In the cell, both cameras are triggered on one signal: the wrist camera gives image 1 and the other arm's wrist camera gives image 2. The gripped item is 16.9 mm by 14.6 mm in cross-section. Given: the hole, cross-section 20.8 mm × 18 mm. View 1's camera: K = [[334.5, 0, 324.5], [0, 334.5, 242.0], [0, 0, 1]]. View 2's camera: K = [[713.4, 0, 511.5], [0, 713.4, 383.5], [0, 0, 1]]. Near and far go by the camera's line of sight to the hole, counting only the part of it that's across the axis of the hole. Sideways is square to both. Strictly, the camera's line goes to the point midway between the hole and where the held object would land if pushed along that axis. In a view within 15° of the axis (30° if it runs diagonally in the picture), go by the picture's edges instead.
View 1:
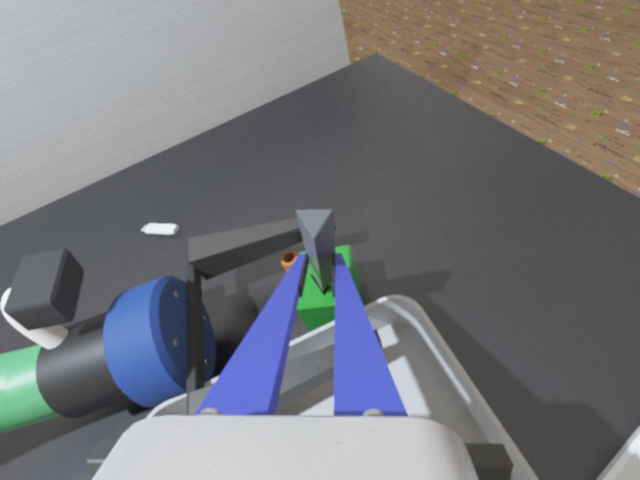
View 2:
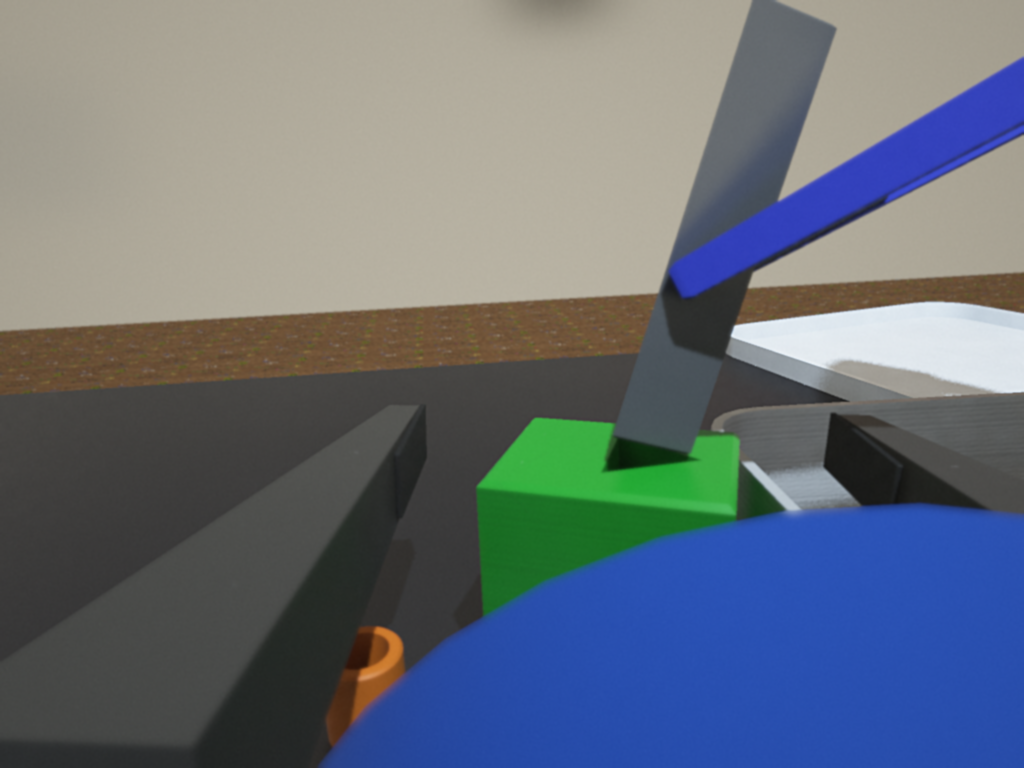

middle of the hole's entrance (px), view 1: (324, 280)
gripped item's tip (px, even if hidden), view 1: (323, 278)
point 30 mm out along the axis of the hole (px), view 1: (312, 253)
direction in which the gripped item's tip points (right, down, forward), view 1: [0.04, 0.41, 0.91]
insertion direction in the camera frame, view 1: [0.24, 0.62, 0.75]
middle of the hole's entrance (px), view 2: (640, 454)
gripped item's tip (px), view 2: (642, 439)
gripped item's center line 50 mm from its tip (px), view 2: (724, 189)
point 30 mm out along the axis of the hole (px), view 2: (643, 307)
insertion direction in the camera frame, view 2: [0.04, 0.96, 0.29]
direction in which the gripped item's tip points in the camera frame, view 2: [-0.27, 0.95, 0.18]
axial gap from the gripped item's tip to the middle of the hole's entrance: 3.4 mm
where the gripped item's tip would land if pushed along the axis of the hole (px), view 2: (642, 455)
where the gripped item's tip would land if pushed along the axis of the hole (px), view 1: (324, 280)
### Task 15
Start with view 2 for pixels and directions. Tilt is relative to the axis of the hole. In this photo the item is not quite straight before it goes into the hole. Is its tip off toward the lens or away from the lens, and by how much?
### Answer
Toward the lens, 10°
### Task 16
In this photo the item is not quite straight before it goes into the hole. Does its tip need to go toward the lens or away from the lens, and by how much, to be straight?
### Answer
Away from the lens, 10°
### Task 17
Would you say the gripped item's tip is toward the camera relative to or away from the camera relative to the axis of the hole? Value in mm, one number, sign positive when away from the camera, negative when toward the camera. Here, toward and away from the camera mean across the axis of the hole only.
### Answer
-0.1
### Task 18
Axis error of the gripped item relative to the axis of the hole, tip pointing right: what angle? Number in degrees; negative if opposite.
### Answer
-17
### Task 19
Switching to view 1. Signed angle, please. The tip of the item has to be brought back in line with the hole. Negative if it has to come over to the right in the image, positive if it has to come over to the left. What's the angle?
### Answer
-5°
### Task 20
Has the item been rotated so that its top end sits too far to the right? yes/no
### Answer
yes
